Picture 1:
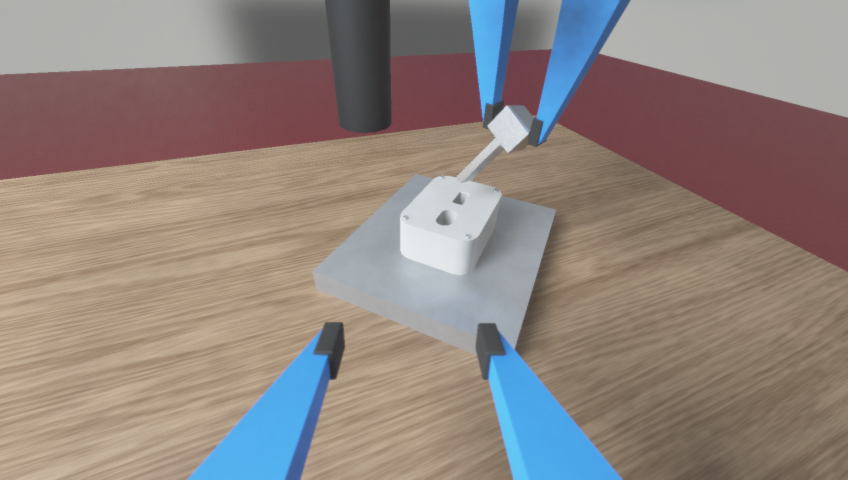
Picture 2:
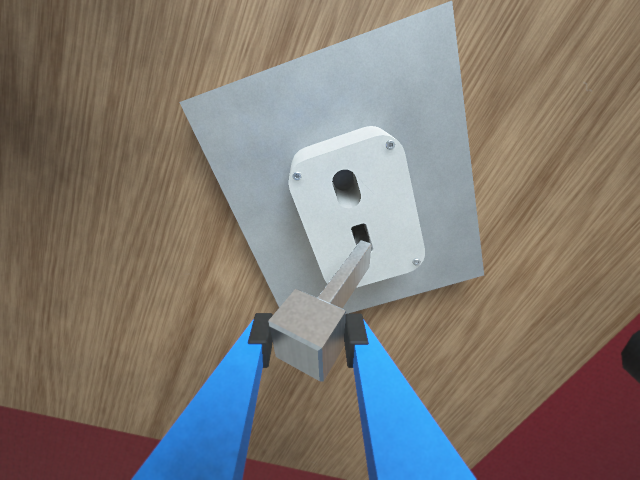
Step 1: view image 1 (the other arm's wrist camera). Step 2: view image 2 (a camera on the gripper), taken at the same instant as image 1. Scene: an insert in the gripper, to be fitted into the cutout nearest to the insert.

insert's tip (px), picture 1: (463, 179)
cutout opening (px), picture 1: (461, 198)
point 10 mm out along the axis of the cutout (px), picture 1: (462, 185)
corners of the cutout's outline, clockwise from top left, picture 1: (460, 191), (470, 194), (462, 204), (452, 202)
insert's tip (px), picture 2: (365, 253)
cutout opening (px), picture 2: (362, 239)
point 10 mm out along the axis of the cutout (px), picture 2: (365, 249)
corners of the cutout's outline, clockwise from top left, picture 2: (350, 227), (365, 223), (373, 251), (359, 255)
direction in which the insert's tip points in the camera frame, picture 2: [0.50, -0.55, 0.67]
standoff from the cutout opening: 16.0 mm
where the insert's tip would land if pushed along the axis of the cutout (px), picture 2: (360, 237)
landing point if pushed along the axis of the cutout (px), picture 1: (461, 199)
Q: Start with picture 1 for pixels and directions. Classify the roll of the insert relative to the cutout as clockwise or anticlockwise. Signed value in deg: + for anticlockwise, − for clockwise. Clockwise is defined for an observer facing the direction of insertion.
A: -20
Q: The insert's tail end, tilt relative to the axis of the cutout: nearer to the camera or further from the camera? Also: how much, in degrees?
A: 10° nearer
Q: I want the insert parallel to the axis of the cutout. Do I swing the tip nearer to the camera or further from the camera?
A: nearer
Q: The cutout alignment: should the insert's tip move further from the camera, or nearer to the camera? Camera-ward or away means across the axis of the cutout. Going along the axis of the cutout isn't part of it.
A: further
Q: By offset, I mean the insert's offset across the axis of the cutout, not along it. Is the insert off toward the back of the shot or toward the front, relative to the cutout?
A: Toward the front
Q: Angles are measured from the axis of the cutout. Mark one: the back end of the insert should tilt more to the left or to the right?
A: left
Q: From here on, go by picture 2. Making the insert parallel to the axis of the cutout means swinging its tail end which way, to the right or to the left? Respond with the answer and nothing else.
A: right
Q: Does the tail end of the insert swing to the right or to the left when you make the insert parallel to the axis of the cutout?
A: right
